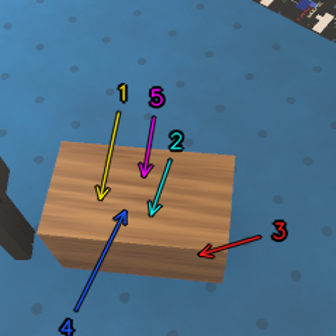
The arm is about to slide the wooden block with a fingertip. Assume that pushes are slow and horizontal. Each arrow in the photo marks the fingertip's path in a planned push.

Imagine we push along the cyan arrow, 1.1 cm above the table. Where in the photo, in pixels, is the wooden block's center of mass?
(144, 214)

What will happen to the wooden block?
It slides along with almost no turn.
